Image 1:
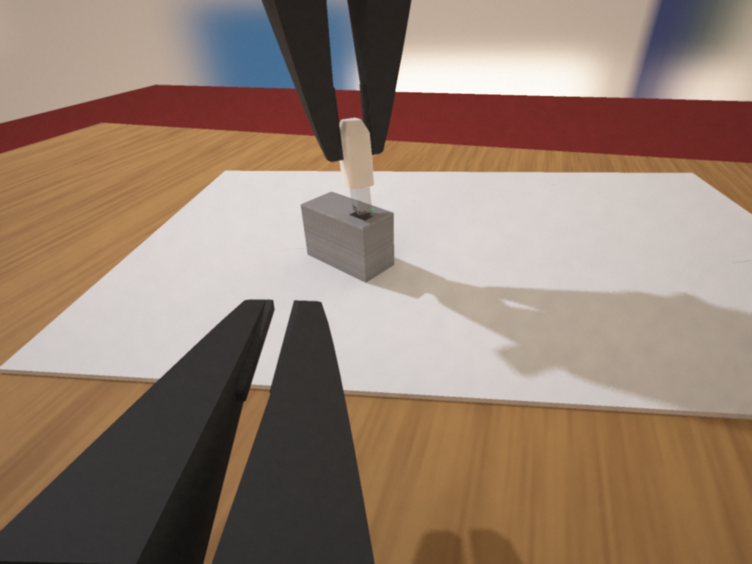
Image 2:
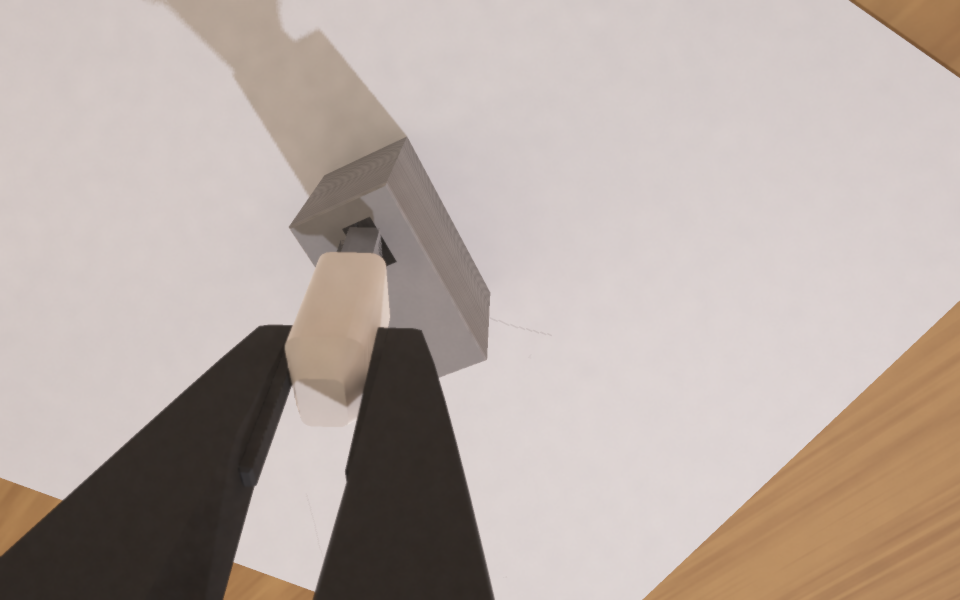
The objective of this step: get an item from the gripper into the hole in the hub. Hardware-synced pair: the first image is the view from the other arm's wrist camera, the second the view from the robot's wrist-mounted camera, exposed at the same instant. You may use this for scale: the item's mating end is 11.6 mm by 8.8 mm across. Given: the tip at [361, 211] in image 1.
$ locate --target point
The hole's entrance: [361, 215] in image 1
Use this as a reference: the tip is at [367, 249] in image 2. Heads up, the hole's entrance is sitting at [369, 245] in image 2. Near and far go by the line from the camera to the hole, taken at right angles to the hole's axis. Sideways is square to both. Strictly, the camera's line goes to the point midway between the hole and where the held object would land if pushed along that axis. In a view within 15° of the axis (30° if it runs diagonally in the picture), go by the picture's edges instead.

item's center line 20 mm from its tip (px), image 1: [357, 174]
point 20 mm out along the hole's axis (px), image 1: [359, 180]
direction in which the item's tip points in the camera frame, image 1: [0.09, 0.88, 0.47]
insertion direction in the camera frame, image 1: [0.03, 0.83, 0.56]
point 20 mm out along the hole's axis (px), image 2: [351, 289]
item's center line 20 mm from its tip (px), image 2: [351, 304]
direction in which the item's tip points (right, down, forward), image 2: [0.01, -0.59, 0.81]
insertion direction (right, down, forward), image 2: [0.03, -0.50, 0.87]
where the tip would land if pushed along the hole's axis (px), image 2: [369, 244]
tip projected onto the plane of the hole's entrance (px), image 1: [361, 215]
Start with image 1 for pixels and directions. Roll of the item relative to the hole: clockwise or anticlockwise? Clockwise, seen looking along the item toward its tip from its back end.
clockwise
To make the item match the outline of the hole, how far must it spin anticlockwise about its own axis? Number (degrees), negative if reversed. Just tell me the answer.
27
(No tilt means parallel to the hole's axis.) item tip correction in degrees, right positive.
-3
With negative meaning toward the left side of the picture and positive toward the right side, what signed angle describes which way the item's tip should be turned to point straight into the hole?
-3°
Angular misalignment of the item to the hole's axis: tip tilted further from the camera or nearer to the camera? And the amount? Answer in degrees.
nearer, 6°
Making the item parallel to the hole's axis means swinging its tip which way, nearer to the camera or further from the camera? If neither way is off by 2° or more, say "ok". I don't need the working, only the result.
further
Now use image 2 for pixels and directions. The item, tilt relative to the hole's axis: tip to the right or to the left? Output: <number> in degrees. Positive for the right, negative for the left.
-3
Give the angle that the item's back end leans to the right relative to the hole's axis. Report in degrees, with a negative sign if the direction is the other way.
3
